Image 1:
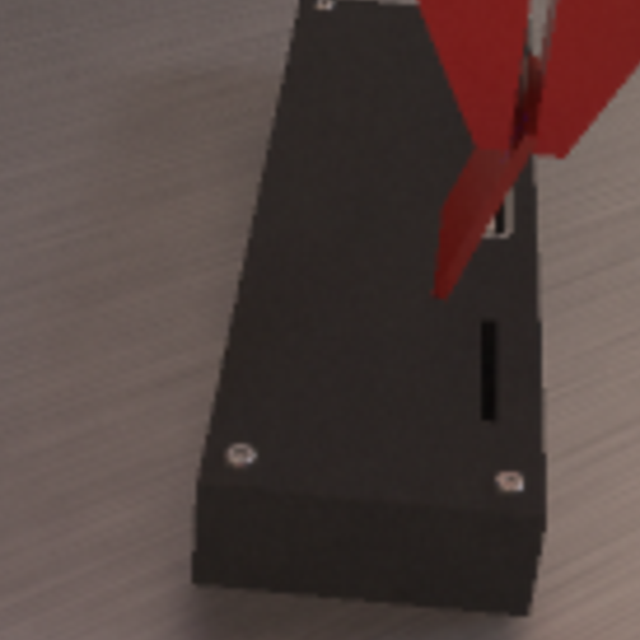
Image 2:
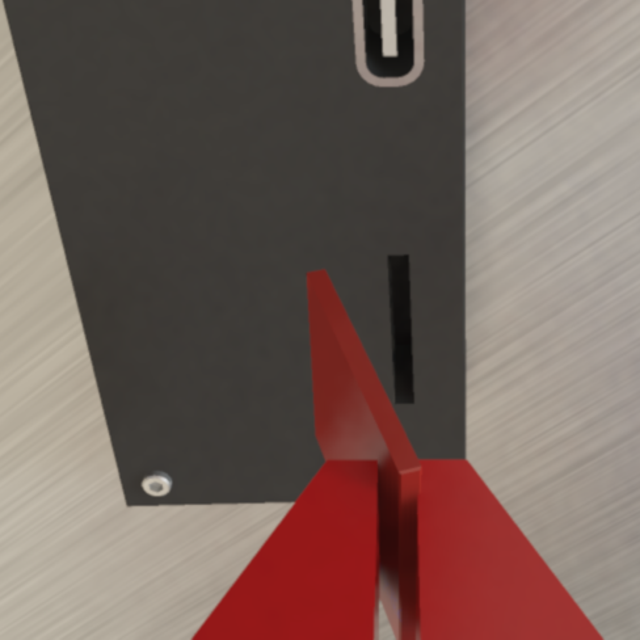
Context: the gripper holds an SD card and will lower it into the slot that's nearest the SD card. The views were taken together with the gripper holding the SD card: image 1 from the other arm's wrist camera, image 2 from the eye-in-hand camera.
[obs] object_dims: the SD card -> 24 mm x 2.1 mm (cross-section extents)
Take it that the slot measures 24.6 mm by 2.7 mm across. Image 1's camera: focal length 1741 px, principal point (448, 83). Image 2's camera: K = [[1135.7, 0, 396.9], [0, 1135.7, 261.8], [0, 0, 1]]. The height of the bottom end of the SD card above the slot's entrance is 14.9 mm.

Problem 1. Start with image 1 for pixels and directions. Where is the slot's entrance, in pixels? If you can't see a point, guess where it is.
(489, 368)
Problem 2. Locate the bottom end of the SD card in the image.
(443, 252)
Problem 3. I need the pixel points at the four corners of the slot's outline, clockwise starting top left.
(481, 319), (498, 320), (498, 422), (480, 420)
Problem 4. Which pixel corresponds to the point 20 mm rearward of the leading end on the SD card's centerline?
(498, 156)
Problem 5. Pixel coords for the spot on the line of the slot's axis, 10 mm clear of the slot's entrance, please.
(497, 318)
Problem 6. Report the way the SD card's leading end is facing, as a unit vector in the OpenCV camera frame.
[-0.42, 0.78, 0.47]
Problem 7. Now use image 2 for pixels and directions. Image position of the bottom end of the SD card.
(319, 355)
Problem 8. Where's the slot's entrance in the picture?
(401, 333)
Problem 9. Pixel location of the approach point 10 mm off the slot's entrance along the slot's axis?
(401, 383)
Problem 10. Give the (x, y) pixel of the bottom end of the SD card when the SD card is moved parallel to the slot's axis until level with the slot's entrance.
(326, 279)
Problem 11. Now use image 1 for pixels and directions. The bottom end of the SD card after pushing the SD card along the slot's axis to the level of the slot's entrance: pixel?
(433, 327)
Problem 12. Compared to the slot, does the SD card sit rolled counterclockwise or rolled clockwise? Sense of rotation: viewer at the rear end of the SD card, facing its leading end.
Clockwise
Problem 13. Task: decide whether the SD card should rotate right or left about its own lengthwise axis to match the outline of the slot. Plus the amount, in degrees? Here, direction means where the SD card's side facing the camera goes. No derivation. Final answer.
2° right
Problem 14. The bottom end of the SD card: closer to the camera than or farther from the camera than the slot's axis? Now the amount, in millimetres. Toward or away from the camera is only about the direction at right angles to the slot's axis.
8.1 mm farther
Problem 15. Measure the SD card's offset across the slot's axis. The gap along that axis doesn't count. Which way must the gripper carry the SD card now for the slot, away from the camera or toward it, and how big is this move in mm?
Toward the camera, 8.1 mm.
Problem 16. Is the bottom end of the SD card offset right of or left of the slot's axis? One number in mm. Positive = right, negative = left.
-9.8
